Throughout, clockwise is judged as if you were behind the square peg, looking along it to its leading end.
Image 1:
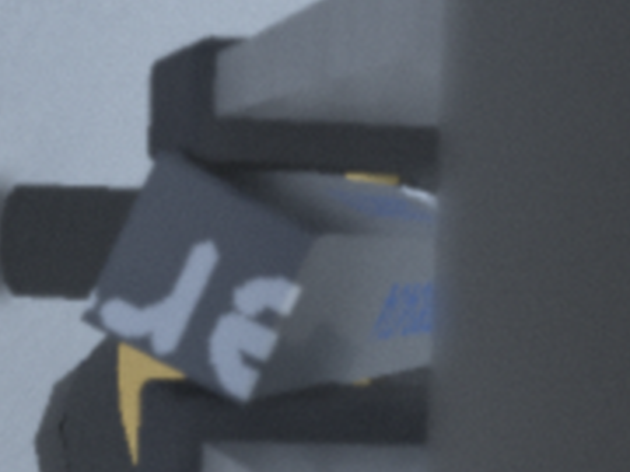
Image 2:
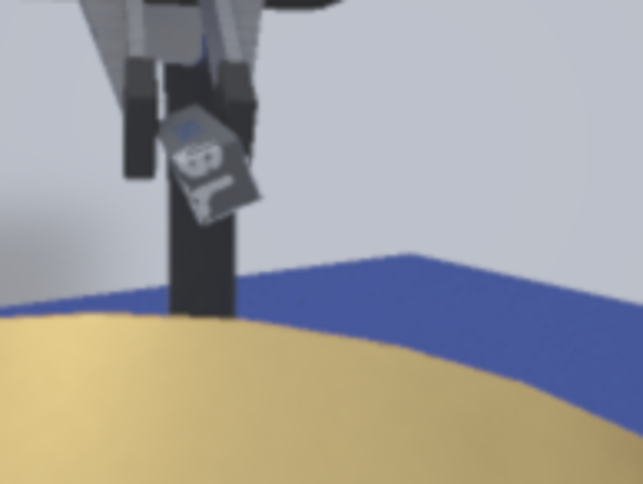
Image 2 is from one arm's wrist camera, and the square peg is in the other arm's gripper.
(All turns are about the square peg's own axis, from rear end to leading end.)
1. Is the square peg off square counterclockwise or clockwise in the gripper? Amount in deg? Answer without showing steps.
24.3° clockwise
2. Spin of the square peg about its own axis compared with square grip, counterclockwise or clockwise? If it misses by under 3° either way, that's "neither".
clockwise
